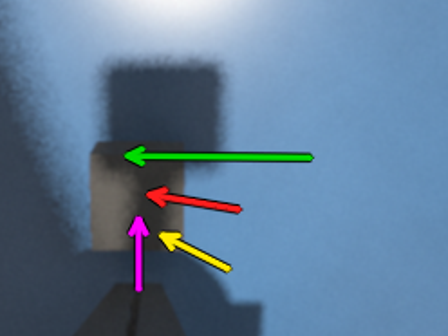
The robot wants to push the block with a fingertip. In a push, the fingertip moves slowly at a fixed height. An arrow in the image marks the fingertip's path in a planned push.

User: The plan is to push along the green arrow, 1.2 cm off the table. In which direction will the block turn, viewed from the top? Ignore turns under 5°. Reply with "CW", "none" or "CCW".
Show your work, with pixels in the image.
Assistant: The push goes from [309, 157] to [127, 155].
In the image, it goes mostly left.
The center of mass is at [139, 194]. Projected to the push's height, it's at [138, 198].
The push's line passes above the center of mass.
Pushing left, above the center of mass, turns it counterclockwise.
Answer: CCW
